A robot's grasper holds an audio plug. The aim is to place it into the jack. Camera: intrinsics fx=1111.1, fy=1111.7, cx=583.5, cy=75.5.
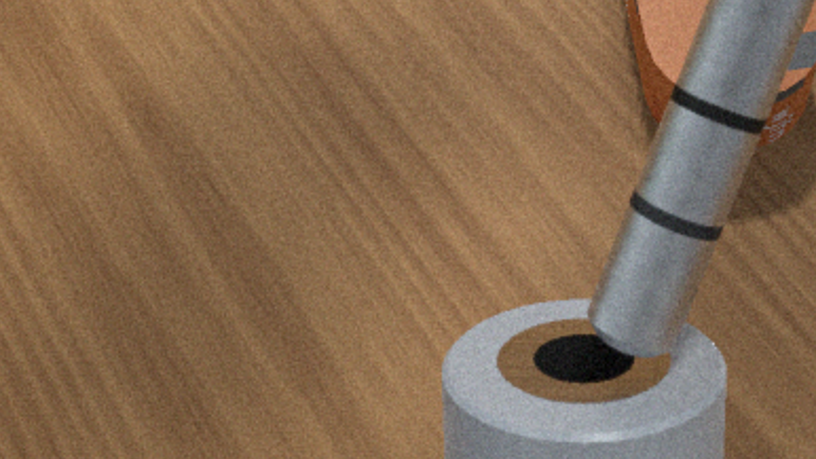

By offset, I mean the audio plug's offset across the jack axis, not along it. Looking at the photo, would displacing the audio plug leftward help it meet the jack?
Yes
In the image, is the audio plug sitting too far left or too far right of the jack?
Right
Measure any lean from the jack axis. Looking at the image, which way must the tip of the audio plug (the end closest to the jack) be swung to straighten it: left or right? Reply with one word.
right
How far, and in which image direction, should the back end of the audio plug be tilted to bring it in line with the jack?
20° to the left
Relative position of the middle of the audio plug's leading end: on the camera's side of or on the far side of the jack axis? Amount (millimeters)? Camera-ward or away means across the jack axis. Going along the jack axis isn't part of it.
2.5 mm to the camera's side
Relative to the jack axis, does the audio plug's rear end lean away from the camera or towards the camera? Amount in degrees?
5° away
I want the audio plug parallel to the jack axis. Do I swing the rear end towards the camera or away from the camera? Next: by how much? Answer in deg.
5° towards
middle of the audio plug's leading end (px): [626, 340]
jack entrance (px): [583, 358]
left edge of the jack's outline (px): [533, 357]
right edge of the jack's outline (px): [634, 358]
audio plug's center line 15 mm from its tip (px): [707, 136]
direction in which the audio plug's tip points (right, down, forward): [-0.35, 0.93, 0.15]
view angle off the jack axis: 62°
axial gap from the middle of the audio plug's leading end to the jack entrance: 2.7 mm
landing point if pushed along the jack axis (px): [625, 377]
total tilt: 21°
